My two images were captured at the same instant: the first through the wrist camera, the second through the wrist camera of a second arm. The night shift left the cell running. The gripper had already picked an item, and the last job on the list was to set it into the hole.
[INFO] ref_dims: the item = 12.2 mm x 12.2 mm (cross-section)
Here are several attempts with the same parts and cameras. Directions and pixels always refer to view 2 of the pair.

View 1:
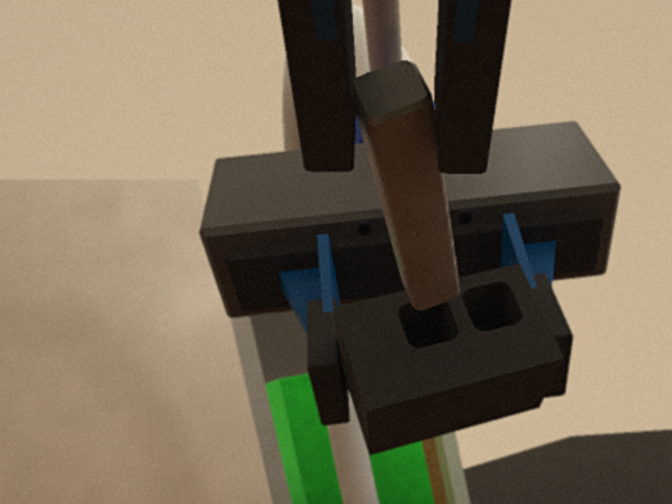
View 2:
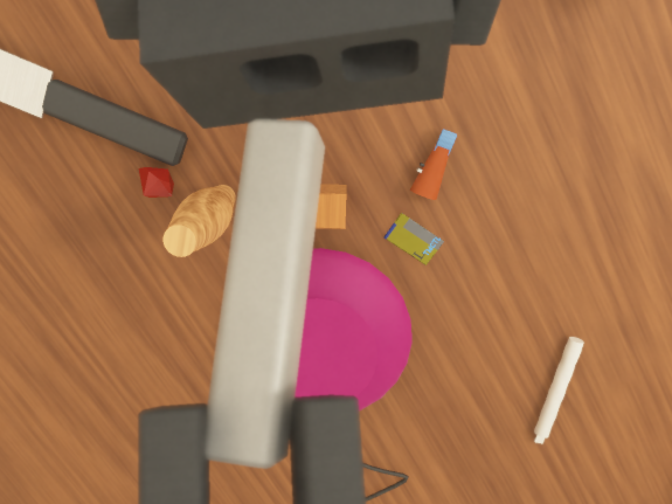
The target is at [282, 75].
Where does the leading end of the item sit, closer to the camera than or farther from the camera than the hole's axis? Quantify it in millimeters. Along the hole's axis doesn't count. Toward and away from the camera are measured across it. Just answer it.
2.3 mm closer
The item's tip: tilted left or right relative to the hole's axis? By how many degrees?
11° right
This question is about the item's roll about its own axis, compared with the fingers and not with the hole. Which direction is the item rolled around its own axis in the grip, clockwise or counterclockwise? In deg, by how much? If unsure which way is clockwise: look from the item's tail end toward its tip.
19° counterclockwise
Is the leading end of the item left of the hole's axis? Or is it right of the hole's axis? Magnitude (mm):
0.3 mm right
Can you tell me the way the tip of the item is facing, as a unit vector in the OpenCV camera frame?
[0.12, -0.98, 0.16]

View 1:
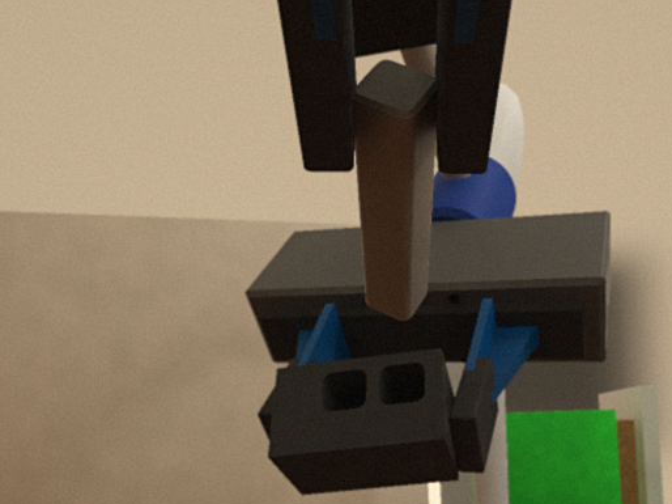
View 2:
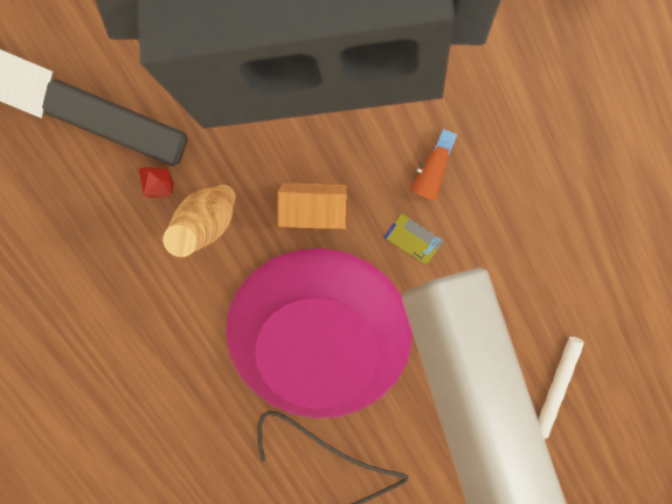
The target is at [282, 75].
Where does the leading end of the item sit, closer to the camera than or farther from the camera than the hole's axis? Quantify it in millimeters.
0.1 mm closer
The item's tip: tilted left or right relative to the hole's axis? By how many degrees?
12° left
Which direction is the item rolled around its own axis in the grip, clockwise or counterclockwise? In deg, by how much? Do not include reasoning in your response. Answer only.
29° clockwise
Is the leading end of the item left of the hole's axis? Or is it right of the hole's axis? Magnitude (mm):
25.0 mm right
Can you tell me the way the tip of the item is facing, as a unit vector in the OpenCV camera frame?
[-0.28, -0.95, 0.14]
